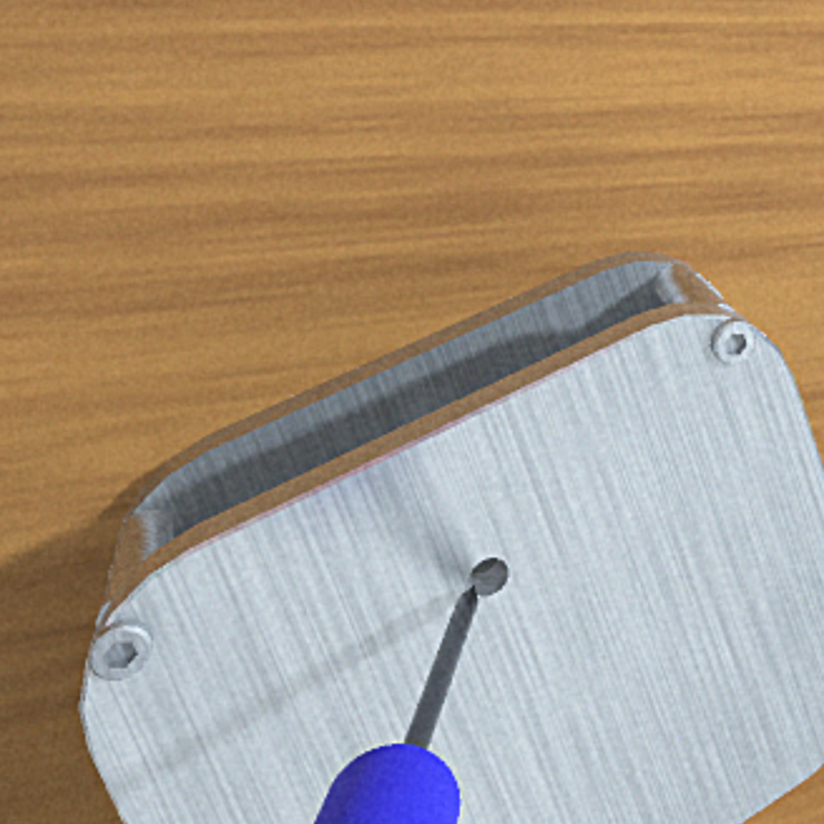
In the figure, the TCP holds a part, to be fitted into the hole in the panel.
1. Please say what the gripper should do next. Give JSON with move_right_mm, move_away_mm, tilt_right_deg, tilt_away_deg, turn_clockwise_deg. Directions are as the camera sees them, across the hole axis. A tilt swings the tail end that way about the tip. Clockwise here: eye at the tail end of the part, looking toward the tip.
{"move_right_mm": 1.6, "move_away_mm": -0.2, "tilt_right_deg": 16, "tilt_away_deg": 7, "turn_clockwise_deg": 0}
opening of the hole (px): (488, 577)
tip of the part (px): (473, 587)
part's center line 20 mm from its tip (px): (430, 703)
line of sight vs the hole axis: 29°
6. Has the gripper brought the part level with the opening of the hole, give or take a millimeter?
yes
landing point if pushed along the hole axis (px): (473, 586)
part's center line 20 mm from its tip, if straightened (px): (504, 702)
